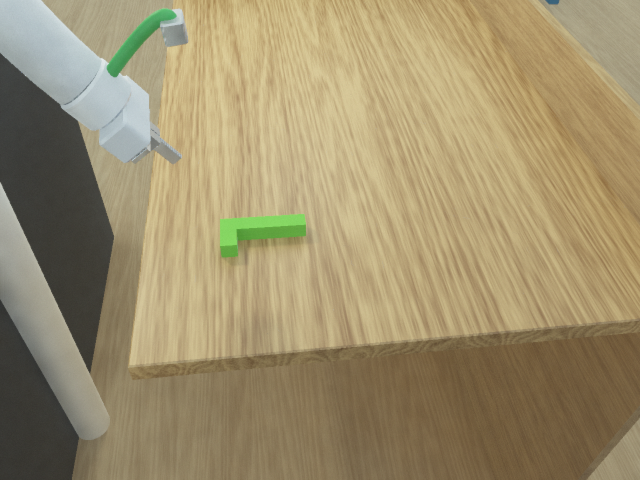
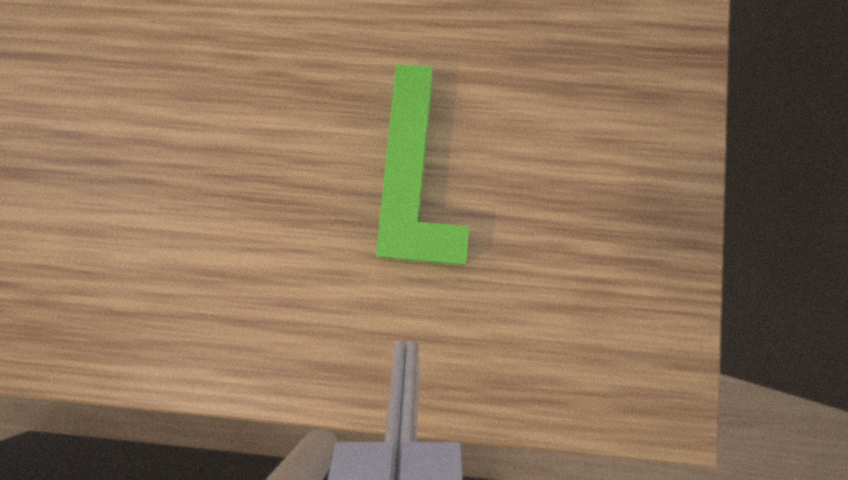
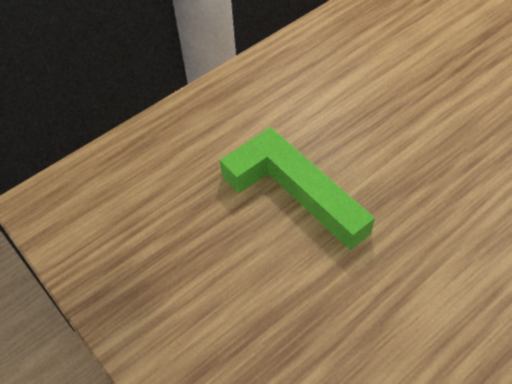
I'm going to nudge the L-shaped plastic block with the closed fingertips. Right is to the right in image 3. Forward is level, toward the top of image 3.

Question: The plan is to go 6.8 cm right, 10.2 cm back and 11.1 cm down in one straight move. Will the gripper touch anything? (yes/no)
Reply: no
